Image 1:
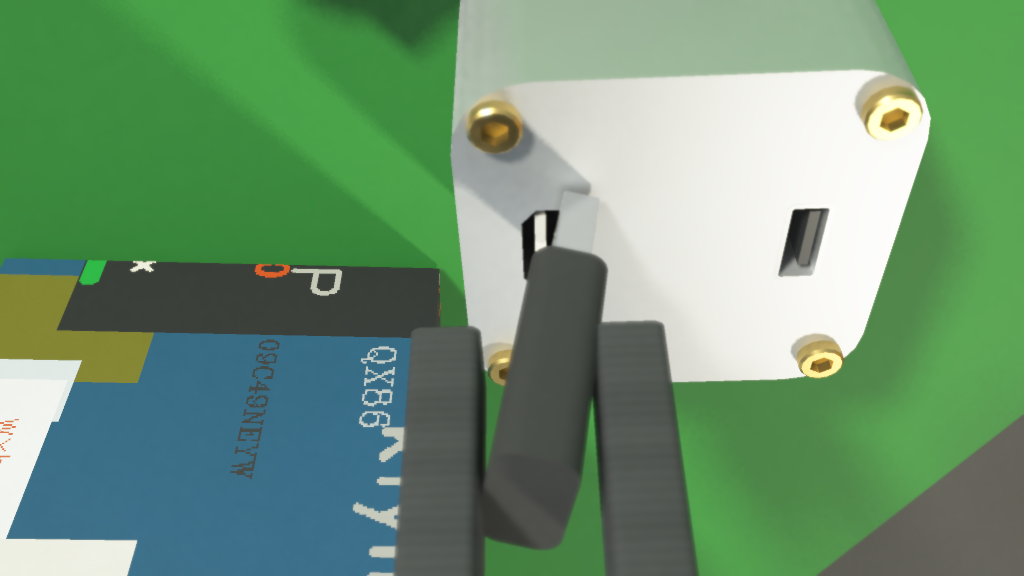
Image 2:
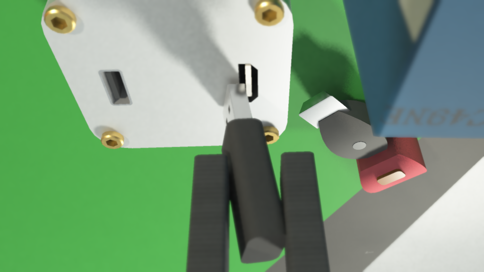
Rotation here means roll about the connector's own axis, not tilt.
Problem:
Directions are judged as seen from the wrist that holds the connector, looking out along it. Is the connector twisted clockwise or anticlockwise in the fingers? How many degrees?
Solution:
10.4° clockwise

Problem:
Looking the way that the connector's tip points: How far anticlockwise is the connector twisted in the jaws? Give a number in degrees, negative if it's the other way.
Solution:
-10.4

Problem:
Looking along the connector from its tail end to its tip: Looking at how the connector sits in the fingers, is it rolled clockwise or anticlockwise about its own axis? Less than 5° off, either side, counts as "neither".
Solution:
clockwise

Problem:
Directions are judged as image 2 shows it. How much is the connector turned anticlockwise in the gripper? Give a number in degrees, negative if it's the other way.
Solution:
-10.4
